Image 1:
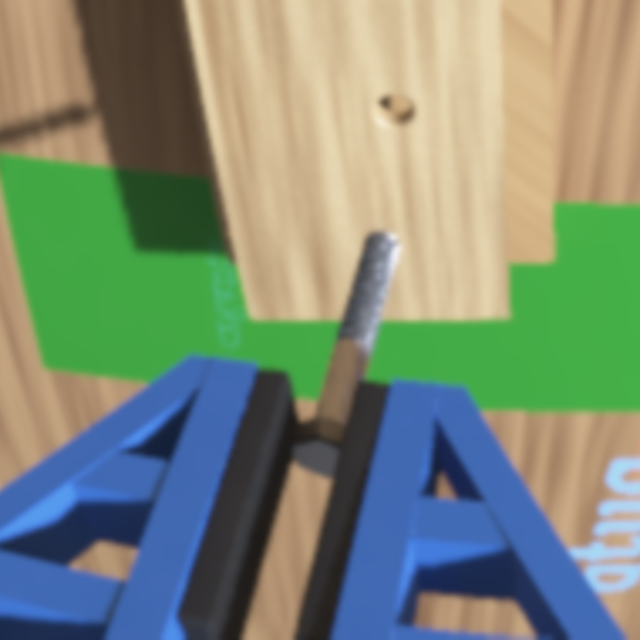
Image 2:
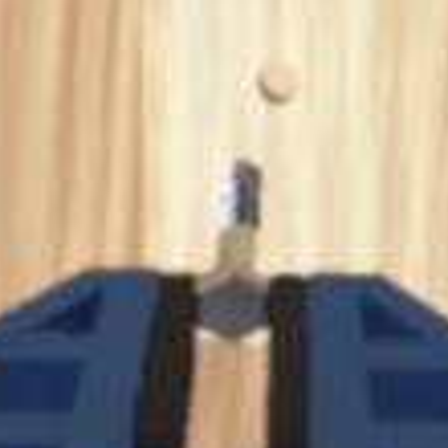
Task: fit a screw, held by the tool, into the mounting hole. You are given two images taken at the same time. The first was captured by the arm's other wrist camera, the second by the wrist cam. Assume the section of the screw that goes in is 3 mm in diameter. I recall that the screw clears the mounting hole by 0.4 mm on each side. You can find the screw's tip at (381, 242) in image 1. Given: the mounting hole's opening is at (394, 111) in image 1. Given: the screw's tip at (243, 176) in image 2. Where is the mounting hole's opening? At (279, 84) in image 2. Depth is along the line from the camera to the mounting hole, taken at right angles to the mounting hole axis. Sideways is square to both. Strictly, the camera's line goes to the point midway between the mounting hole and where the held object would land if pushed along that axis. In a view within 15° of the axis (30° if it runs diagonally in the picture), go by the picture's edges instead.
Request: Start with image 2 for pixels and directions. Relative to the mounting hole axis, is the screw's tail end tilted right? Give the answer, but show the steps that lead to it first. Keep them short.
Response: Tip at (243, 176)
20 mm back along its center line: (233, 291)
If it were straight, that would be at (193, 289)
The difference has a component of 37.6 px right
At about 15.33 px/mm, that's 37.6 / 15.33 = 2.5 mm
Its tail end leans asin(2.5 / 20) = 7° that way, so its tip points left
=> yes
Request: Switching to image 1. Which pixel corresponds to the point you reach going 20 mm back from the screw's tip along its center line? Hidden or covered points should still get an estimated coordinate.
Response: (331, 430)
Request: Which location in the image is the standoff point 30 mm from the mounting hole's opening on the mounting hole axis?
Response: (375, 346)
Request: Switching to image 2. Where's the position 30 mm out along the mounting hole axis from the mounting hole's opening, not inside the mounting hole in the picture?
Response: (219, 216)
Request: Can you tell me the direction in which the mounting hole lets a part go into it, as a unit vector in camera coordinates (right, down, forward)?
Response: [0.13, -0.41, 0.90]
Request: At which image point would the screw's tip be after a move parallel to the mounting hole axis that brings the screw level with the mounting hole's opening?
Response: (279, 95)
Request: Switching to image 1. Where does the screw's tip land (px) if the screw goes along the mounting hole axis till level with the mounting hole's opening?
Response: (393, 102)
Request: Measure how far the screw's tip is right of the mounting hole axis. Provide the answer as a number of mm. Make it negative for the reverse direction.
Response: -0.1
